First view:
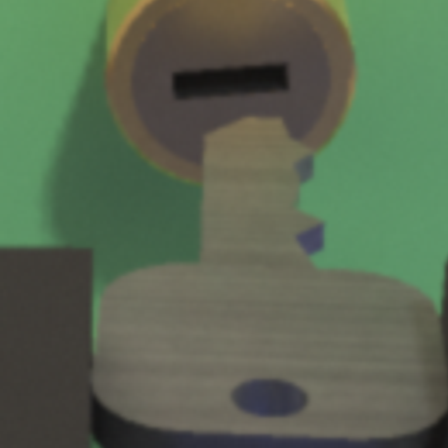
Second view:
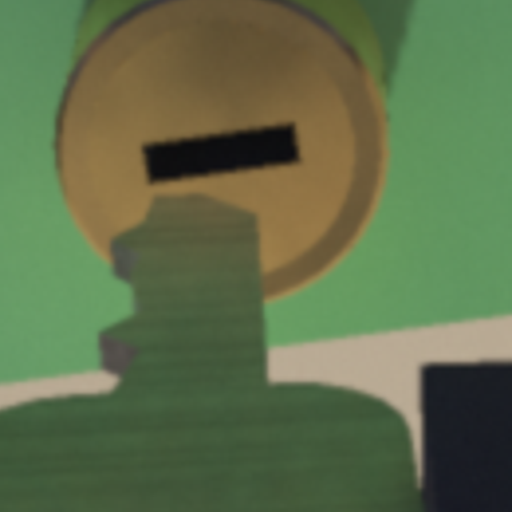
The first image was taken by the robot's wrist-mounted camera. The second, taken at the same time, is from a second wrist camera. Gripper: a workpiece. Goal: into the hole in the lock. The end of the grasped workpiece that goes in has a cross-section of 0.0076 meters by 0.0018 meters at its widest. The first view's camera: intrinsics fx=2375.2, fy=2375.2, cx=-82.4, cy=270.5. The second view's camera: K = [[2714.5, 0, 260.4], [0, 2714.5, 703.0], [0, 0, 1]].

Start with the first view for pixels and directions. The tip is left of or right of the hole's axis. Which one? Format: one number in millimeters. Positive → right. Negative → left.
1.8
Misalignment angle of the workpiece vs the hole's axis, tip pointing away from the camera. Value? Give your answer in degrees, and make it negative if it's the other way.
3
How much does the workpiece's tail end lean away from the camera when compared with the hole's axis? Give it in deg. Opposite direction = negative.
-3
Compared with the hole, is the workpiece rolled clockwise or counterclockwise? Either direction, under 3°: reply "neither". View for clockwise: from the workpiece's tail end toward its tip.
clockwise
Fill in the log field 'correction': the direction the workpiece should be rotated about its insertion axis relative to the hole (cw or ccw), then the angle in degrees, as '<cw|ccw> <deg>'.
ccw 6
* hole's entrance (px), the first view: (230, 81)
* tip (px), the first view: (263, 131)
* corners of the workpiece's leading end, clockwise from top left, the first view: (246, 117), (281, 118), (279, 144), (245, 143)
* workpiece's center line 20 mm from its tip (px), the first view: (265, 270)
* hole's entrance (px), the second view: (221, 153)
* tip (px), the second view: (178, 212)
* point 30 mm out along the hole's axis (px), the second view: (198, 388)
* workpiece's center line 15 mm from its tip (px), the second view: (179, 344)
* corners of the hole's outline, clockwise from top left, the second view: (141, 144), (294, 122), (301, 162), (148, 184)
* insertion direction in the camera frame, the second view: [0.02, -0.50, 0.87]
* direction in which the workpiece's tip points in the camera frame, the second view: [-0.03, -0.54, 0.84]
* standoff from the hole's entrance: 7.9 mm
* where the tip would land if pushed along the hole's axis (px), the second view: (185, 159)
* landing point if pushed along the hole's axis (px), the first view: (257, 78)
